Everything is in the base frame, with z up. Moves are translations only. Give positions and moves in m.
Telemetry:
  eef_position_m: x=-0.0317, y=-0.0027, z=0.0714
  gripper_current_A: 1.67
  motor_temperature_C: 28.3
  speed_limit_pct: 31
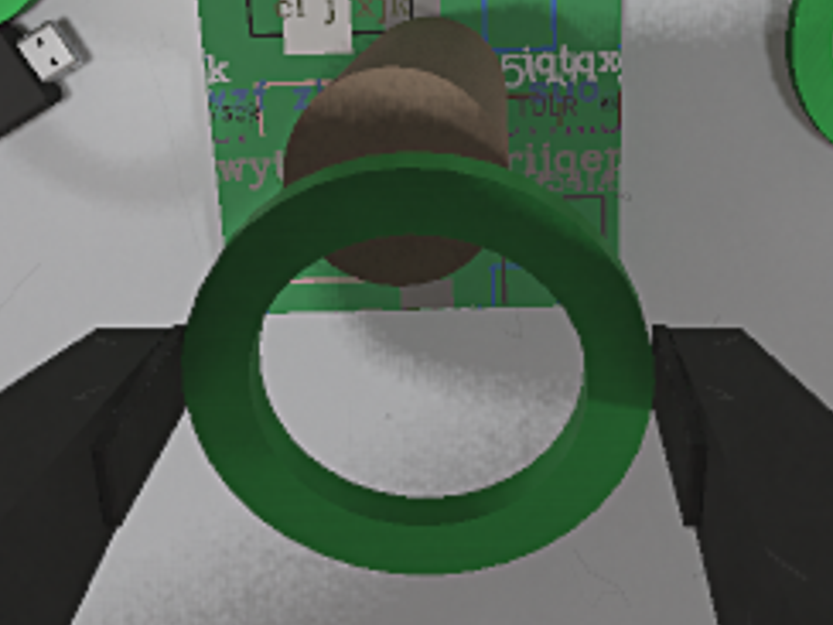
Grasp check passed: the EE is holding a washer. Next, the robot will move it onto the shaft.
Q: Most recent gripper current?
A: 1.67 A
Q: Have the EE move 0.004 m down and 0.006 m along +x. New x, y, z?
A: x=-0.0257, y=-0.0027, z=0.0674
